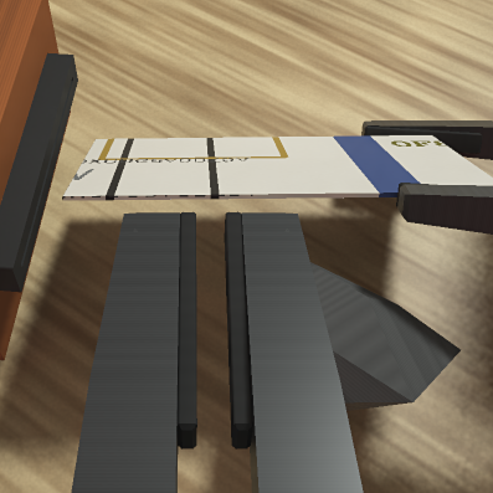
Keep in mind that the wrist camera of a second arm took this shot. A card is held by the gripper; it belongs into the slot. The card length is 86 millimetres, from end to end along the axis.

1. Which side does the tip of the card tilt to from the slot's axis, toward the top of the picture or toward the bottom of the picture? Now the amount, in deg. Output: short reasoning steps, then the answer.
Tip at x=81, y=165
50 mm back along its center line: x=305, y=162
If it were straight, that would be at x=306, y=180
The difference has a component of 18.0 px toward the top of the picture
At about 4.53 px/mm, that's 18.0 / 4.53 = 4.0 mm
Its rear end leans asin(4.0 / 50) = 5° that way, so its tip points toward the bottom of the picture
=> Down, 5 degrees
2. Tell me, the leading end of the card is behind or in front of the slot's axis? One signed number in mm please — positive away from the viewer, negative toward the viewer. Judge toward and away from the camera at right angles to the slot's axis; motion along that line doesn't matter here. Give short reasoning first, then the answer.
Tip at x=81, y=165, slot at x=49, y=163
Gap along the axis ≈ 7.2 mm
Pushed straight in, it lands at x=49, y=163
Its miss has a component of 0.0 px away from the viewer
Scale that way ≈ 1.15 px/mm
Offset = 0.0 / 1.15 = 0.0 mm
=> 0.0
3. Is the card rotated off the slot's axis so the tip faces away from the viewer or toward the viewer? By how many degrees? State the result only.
Toward, 4 degrees
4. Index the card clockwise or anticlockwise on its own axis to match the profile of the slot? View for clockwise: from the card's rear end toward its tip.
Anticlockwise
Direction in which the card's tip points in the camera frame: [-1.00, 0.01, 0.00]
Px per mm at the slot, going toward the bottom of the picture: 4.5
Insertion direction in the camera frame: [-0.99, -0.07, 0.08]
